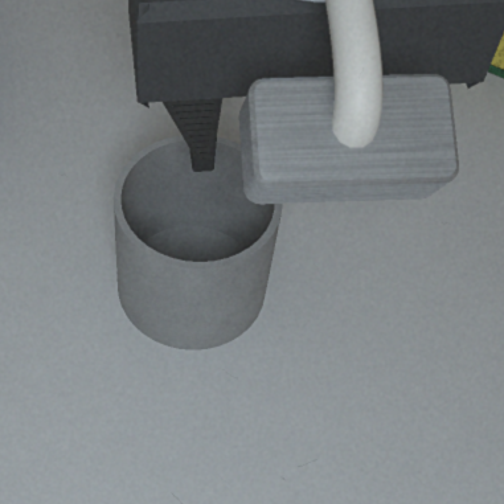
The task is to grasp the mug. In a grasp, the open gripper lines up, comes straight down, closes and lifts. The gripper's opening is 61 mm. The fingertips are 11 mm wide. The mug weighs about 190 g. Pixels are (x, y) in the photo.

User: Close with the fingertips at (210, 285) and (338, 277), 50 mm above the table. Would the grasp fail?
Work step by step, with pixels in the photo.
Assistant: Way in: a finger hits the mug at (212, 267).
Answer: Yes.
